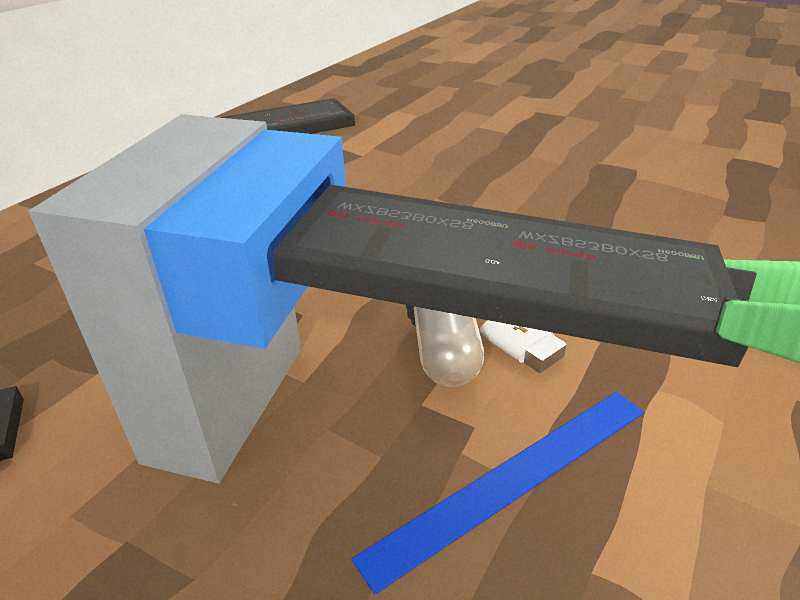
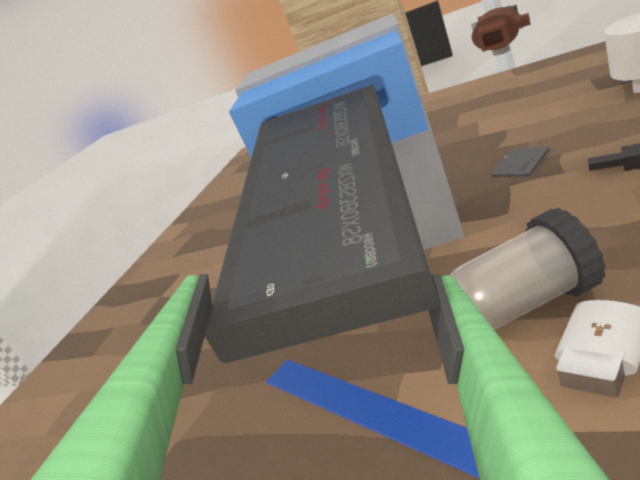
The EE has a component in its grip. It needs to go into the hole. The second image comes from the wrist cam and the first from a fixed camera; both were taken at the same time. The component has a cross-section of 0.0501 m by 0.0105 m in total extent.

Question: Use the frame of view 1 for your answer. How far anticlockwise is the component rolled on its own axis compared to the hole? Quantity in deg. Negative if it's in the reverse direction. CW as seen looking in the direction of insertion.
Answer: -3

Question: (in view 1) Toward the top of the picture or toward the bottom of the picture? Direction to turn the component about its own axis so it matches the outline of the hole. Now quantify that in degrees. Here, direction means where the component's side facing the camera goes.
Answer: down, 3 degrees

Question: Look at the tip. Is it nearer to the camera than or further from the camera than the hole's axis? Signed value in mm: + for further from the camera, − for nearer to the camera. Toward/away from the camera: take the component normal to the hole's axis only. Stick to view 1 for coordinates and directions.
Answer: -2.2

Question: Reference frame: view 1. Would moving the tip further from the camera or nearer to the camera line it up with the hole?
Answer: further

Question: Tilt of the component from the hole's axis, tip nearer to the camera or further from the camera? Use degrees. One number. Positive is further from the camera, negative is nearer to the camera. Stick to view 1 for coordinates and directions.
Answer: -3

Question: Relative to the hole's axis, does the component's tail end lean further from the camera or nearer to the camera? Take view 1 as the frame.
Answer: further

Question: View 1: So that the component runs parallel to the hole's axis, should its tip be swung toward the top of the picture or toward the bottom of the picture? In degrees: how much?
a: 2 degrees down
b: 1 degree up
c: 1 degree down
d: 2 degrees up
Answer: a

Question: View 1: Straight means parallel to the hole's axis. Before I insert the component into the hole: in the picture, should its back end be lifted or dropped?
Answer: Lifted

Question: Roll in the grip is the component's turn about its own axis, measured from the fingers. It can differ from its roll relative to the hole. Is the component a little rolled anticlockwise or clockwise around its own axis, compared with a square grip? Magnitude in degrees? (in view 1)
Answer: anticlockwise, 19 degrees

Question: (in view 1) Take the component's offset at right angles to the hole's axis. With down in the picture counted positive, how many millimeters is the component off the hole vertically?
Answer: 0.9 mm

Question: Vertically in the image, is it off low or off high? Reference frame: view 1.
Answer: Low
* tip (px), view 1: [305, 228]
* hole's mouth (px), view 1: [305, 225]
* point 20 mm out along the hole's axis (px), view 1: [363, 233]
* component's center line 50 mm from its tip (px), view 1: [456, 254]
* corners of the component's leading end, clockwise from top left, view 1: [331, 183], [331, 209], [274, 282], [272, 251]
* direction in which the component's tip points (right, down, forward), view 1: [-0.97, -0.18, 0.17]
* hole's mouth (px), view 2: [325, 113]
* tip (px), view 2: [319, 115]
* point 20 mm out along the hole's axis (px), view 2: [323, 128]
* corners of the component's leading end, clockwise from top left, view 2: [259, 123], [373, 83], [381, 107], [268, 145]
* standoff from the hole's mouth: 1.0 mm
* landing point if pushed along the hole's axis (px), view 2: [319, 114]
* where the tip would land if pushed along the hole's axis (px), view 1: [302, 227]

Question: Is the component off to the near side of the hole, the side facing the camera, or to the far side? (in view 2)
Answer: far

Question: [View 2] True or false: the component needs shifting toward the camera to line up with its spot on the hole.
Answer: True

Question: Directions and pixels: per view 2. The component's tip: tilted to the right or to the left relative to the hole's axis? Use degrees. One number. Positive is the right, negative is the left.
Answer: -3

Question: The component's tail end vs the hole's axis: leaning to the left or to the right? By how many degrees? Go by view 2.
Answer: right, 3 degrees
